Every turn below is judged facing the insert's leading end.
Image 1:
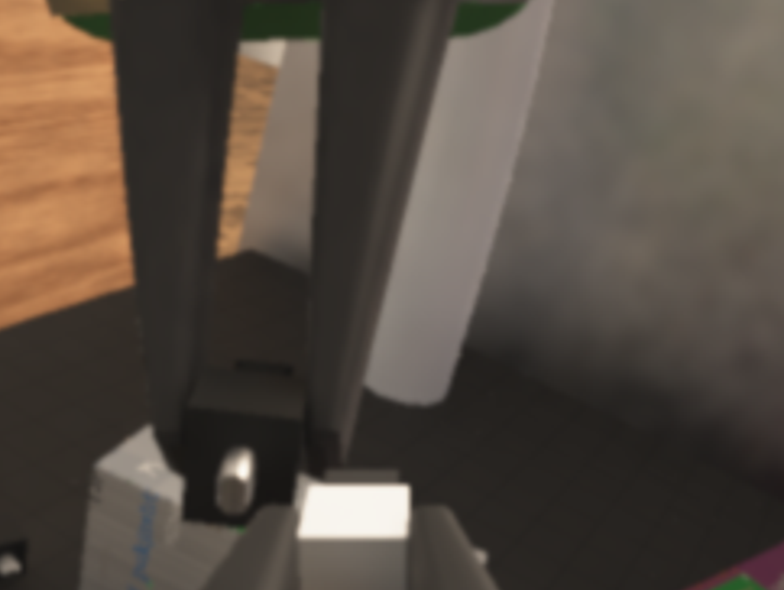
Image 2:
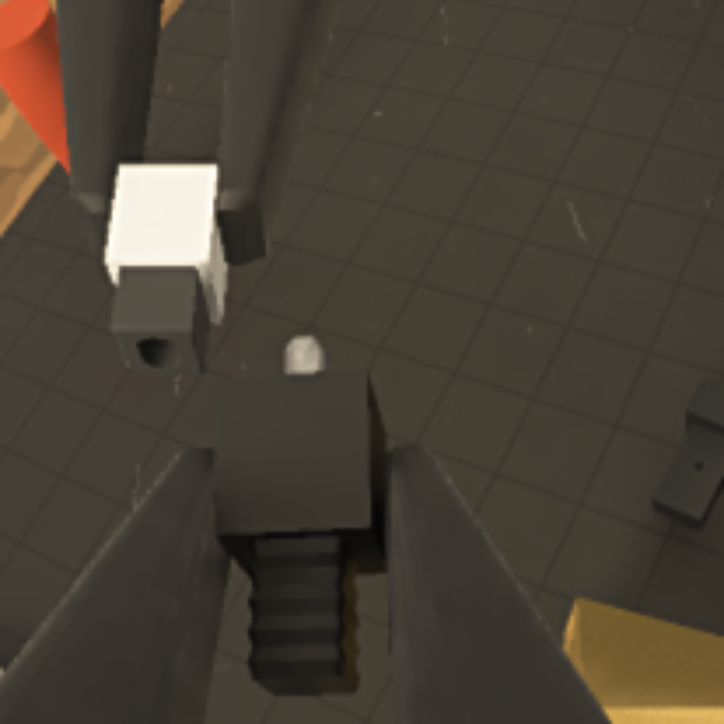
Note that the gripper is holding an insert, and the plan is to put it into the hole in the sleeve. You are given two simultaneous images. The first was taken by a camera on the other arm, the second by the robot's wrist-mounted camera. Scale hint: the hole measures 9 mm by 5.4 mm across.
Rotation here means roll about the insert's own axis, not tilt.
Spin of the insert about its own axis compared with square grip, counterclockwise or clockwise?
clockwise
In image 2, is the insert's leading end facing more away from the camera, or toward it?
away
